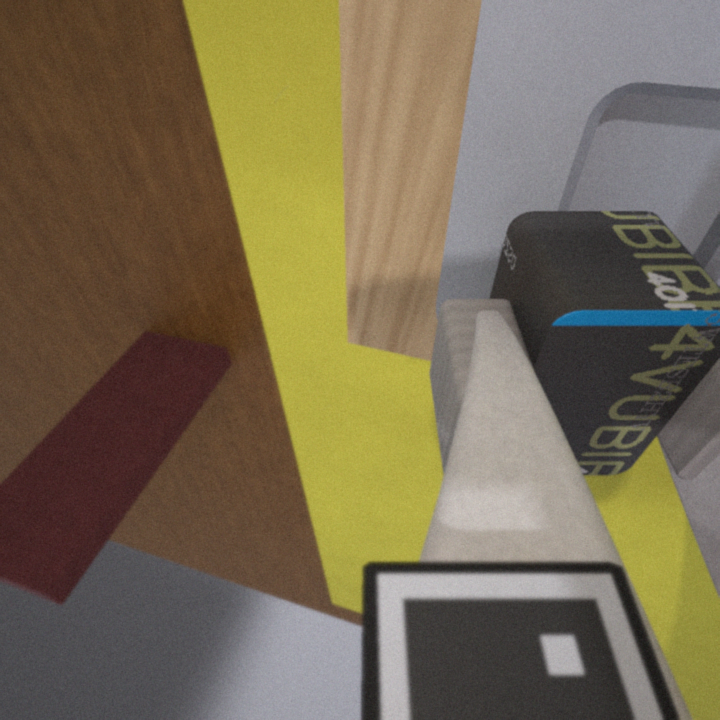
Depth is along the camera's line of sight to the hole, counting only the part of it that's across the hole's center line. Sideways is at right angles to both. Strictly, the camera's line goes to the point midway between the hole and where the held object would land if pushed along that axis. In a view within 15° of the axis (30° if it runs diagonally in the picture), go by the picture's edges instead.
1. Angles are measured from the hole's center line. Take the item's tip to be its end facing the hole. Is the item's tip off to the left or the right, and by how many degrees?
The left, 16°
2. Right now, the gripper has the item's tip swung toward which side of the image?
Left
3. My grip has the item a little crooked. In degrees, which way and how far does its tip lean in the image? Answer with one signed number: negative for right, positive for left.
16°
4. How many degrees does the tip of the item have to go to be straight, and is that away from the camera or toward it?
7°, away from the camera
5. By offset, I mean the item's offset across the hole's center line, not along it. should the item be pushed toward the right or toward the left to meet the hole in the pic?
toward the right
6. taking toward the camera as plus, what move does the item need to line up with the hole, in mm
+8 mm
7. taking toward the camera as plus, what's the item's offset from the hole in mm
-8 mm
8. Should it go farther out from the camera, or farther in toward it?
Farther in toward the camera, 8 mm.
